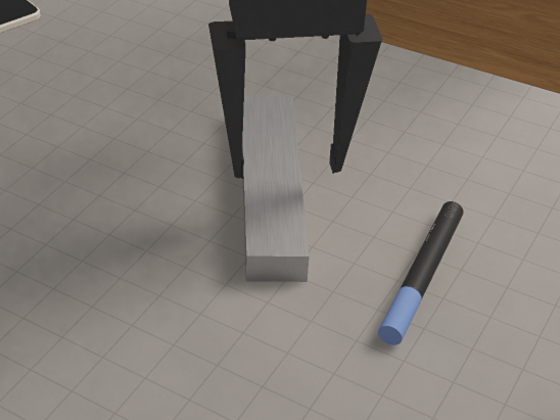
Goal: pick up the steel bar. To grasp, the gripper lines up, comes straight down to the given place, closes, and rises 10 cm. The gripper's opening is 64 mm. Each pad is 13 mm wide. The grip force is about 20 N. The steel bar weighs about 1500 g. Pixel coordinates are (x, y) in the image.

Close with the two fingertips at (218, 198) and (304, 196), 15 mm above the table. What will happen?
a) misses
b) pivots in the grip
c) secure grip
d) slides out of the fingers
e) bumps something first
b
